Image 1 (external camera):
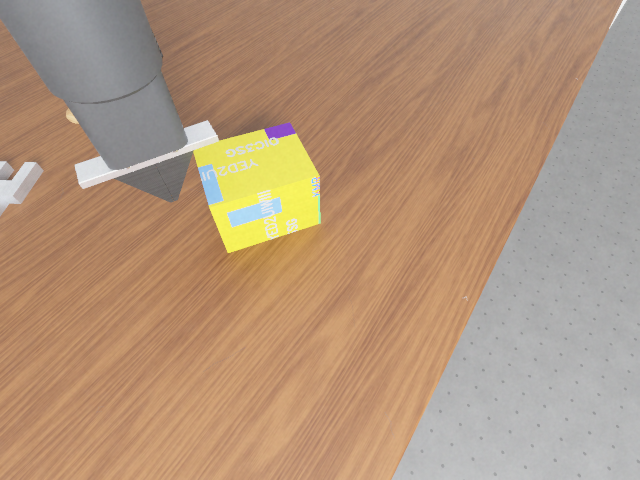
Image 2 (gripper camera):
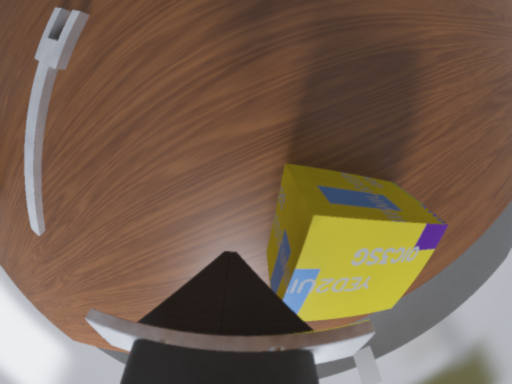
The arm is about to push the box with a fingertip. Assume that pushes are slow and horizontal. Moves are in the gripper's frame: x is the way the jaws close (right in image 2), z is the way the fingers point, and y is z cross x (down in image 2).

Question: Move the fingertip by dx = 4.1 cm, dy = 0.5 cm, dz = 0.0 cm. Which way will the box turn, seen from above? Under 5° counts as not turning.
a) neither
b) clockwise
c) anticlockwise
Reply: a

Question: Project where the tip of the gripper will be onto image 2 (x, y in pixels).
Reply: (309, 260)

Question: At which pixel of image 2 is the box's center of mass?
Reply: (348, 244)

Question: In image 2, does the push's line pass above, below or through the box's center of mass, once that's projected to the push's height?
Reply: Through it

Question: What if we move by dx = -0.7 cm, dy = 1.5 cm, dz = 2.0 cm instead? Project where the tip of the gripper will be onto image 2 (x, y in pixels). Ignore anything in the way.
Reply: (224, 251)

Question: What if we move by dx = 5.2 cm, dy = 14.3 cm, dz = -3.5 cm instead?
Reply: (297, 380)

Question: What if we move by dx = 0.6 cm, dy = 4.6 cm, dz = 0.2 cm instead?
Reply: (245, 302)

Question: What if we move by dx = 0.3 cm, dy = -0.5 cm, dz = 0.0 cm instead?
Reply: (236, 248)

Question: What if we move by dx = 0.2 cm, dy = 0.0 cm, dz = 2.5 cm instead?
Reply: (238, 227)

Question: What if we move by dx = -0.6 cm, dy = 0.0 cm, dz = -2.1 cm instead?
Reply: (212, 287)
